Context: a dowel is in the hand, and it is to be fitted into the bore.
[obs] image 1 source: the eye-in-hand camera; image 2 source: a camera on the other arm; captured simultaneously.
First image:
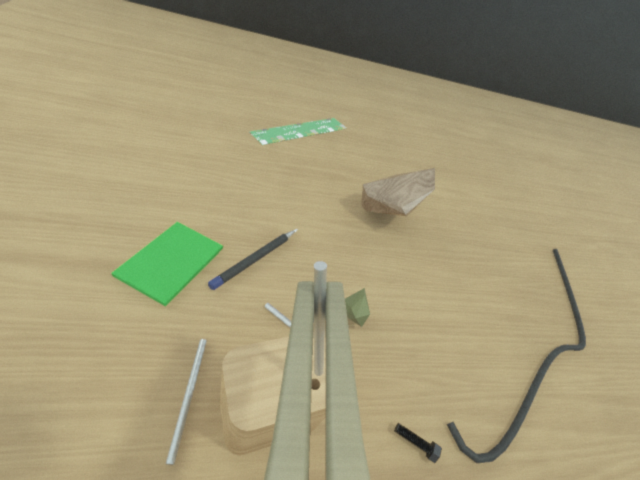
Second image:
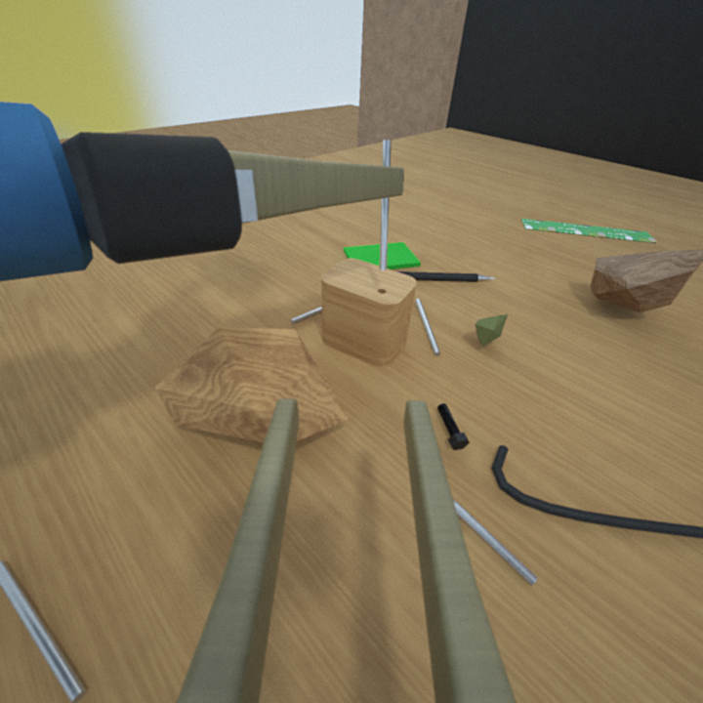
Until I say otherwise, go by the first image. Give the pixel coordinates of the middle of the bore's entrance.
[314, 384]
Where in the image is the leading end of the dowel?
[318, 371]
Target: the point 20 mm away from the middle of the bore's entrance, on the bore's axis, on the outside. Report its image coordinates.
[325, 367]
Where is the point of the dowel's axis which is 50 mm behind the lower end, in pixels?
[319, 295]
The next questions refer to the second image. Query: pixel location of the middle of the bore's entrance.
[381, 291]
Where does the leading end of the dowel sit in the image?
[383, 269]
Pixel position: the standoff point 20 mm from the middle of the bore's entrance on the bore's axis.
[385, 260]
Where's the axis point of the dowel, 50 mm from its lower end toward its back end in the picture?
[386, 171]
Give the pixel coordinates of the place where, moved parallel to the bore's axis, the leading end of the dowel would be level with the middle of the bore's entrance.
[380, 289]
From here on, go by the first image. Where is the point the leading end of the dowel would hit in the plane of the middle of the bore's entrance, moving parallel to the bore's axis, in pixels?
[311, 382]
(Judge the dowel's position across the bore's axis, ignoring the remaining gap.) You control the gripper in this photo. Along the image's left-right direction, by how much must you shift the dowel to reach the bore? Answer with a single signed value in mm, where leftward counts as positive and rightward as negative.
-1 mm
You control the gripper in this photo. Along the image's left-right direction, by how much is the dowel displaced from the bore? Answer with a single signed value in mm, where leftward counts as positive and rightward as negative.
+1 mm
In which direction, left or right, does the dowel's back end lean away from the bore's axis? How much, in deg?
Left, 13 degrees
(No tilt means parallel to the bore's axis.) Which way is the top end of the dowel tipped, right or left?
It's tipped left.
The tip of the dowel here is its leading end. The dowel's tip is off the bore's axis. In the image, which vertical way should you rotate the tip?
Up
